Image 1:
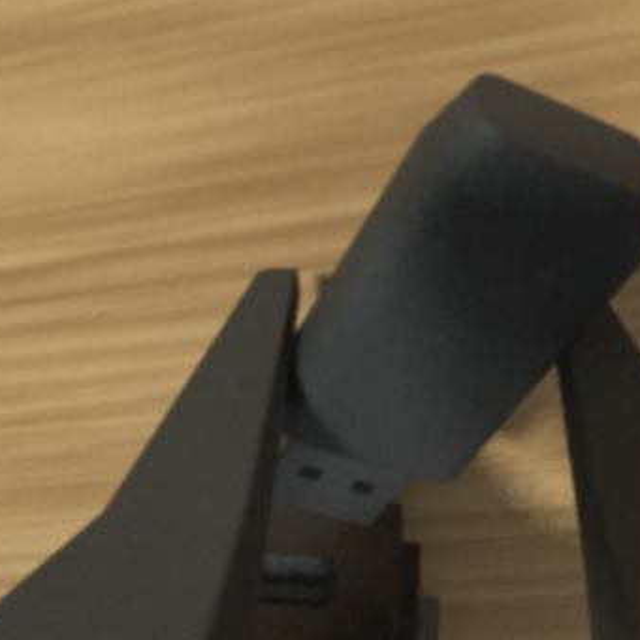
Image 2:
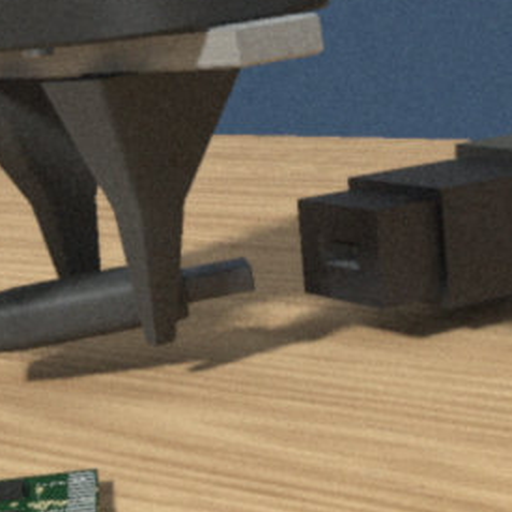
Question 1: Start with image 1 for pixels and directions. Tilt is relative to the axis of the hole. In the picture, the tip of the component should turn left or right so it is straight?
right

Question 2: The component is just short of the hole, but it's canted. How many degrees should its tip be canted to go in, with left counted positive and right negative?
-27.1°

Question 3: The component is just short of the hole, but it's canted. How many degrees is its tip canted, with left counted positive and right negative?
+27.1°

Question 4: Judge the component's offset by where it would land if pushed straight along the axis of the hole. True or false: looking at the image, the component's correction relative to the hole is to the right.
False

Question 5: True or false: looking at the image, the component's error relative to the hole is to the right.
True

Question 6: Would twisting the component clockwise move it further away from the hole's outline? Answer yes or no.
No

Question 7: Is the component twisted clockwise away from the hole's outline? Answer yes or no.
No

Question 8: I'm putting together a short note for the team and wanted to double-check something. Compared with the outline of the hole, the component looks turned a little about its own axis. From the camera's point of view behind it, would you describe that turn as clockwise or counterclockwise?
Counterclockwise
